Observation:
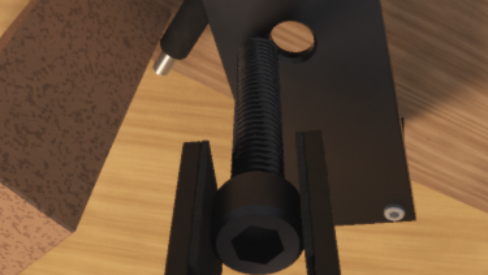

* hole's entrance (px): x=291, y=42
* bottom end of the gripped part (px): x=258, y=54
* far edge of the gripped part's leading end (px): x=254, y=71
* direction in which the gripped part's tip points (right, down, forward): [-0.07, -0.42, 0.90]
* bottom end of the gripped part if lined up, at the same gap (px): x=290, y=45
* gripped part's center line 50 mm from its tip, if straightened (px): x=215, y=211
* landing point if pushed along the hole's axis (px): x=258, y=51

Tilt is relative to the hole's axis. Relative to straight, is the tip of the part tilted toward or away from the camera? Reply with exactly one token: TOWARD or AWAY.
AWAY

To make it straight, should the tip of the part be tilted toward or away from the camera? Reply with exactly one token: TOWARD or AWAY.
TOWARD

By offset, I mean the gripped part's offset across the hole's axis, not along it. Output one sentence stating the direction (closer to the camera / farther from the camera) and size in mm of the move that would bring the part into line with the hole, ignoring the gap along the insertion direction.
Move it 4.9 mm closer to the camera.

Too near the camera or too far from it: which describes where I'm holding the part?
Too far from it.

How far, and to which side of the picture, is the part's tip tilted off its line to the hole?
7° to the left

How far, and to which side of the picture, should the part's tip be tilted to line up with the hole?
7° to the right
